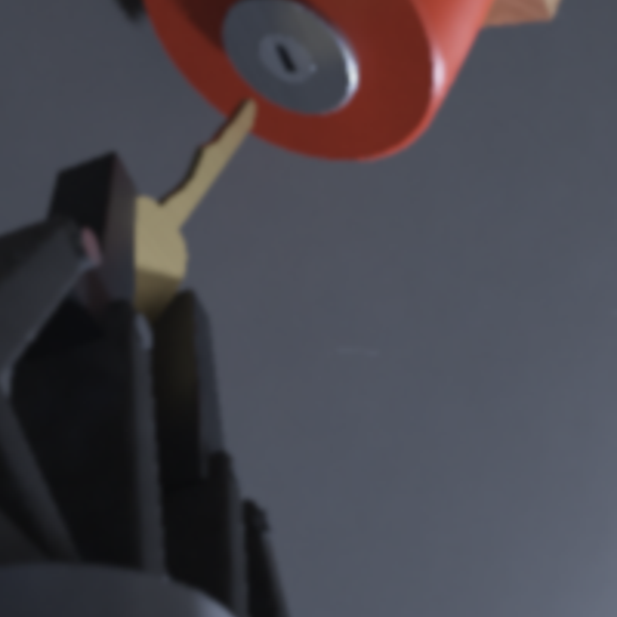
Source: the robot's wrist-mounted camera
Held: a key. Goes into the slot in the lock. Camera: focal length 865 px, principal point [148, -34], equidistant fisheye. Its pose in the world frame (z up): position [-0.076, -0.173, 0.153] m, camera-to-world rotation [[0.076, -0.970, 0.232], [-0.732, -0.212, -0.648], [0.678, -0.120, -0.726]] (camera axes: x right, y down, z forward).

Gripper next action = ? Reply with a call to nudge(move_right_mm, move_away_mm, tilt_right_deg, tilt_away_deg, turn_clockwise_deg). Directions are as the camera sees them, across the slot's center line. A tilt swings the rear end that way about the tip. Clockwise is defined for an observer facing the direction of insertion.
nudge(0.5, -4.6, -2, -4, -2)
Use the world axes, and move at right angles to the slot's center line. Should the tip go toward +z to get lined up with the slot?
Yes
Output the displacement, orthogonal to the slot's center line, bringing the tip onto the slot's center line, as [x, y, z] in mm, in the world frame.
[1.6, 1.7, 4.0]
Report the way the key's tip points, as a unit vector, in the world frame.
[0.76, -0.65, 0.03]
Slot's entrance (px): [285, 58]
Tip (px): [248, 102]
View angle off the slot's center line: 50°
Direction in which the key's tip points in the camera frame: [0.55, -0.60, 0.58]
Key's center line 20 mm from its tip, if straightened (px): [194, 170]
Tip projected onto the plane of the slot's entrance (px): [274, 68]
